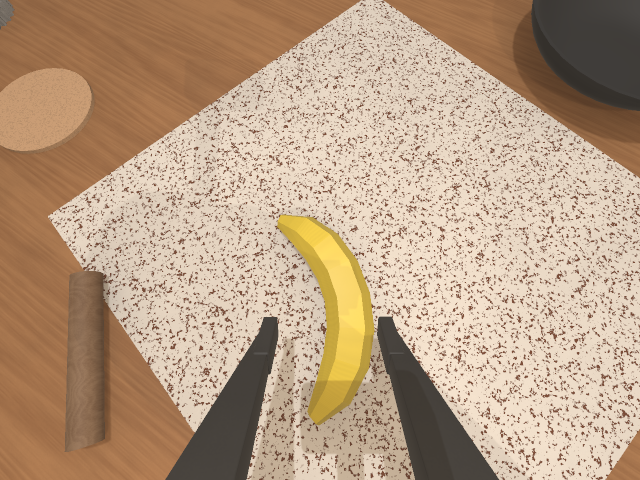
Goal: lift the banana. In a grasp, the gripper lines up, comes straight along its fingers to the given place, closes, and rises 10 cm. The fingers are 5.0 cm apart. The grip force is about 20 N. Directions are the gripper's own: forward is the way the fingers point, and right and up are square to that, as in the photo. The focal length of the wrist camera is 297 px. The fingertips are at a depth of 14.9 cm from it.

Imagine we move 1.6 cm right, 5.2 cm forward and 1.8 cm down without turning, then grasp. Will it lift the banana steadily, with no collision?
Yes
